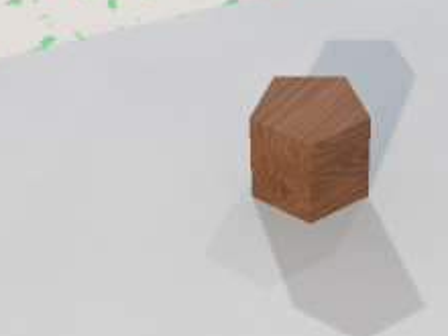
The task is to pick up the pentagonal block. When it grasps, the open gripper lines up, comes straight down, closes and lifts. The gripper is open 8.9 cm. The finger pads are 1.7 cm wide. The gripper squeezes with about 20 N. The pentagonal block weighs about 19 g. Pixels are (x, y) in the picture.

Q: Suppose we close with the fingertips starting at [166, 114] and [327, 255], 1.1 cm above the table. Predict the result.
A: A finger catches its edge, and pushes it aside.
